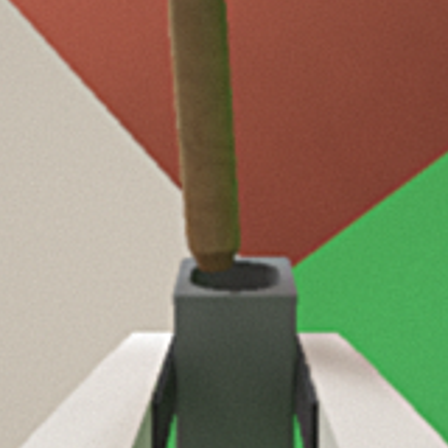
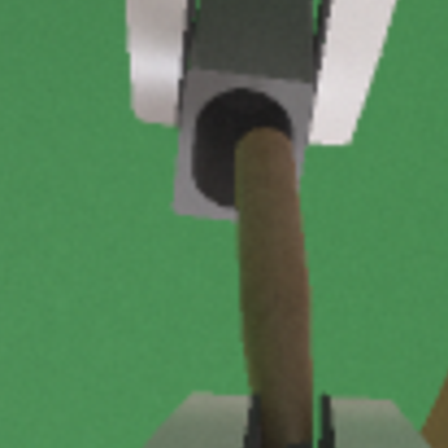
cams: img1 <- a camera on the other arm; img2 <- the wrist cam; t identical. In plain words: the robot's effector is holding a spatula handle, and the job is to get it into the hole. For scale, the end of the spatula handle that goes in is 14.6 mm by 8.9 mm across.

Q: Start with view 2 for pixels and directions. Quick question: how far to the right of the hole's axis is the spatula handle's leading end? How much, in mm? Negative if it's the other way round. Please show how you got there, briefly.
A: Leading end at (263, 159), hole at (241, 150)
Gap along the axis ≈ 1.6 mm
Pushed straight in, it lands at (263, 154)
Its miss has a component of 22.2 px right
Scale that way ≈ 6.44 px/mm
Offset = 22.2 / 6.44 = 3.4 mm
So: 3.4
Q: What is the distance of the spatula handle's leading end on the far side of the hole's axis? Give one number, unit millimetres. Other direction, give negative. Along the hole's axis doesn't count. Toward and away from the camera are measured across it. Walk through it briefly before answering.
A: View 2: leading end at (263, 159), hole at (241, 150)
View 1: leading end at (214, 265), hole at (235, 275)
Let g be the gap along the axis, d the offset away from view 2's camera, and s the offset to the right in view 2
s ≈ 3.4 mm
In view 2 it looks 1.0 mm out along the axis: 0.47 g + 0.88 d - 0.02 s = 1.0
In view 1 it looks 1.6 mm out along the axis: 0.97 g + 0.25 d - 0.02 s = 1.6
Solving: g = 1.6 mm, d = 0.3 mm
So: 0.3
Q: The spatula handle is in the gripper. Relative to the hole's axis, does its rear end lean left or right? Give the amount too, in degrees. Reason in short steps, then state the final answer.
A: Leading end at (263, 159)
50 mm back along its center line: (279, 355)
If it were straight, that would be at (253, 353)
The difference has a component of 25.3 px right
At about 8.13 px/mm, that's 25.3 / 8.13 = 3.1 mm
Its rear end leans asin(3.1 / 50) = 4° that way, so its leading end points left
So: right, 4 degrees
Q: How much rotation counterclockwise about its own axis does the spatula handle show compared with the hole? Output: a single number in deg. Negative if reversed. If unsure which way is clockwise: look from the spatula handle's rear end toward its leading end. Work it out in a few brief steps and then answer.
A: Across its leading end, its midline runs from (246, 159) to (280, 158)
Matched to the hole, that would run from (246, 157) to (280, 160)
So it's rolled about 6° counterclockwise
So: 6
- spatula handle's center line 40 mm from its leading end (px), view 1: (197, 21)
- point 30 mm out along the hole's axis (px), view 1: (235, 95)
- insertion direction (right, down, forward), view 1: [0.00, 0.97, 0.23]
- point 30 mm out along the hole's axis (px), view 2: (233, 254)
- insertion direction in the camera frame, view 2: [-0.01, -0.55, 0.84]
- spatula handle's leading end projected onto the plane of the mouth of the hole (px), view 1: (214, 274)
